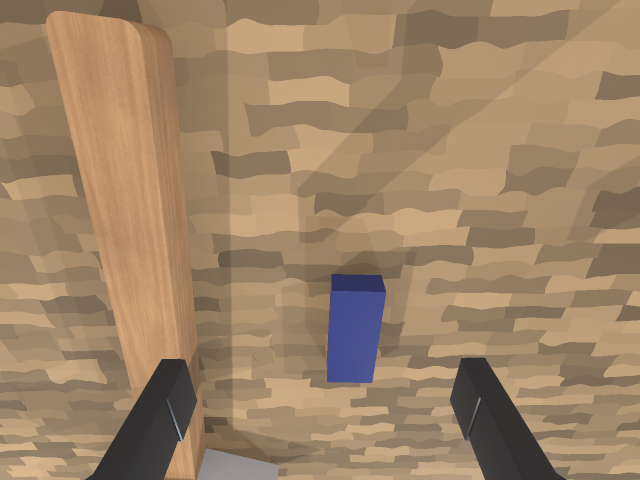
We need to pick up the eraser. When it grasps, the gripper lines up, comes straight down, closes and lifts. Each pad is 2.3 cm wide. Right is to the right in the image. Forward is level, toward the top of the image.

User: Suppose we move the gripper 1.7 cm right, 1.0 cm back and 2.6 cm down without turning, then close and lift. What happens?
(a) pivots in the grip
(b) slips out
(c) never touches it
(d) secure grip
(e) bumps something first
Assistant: c

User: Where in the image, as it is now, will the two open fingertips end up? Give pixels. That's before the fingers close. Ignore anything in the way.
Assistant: (253, 346) and (468, 345)
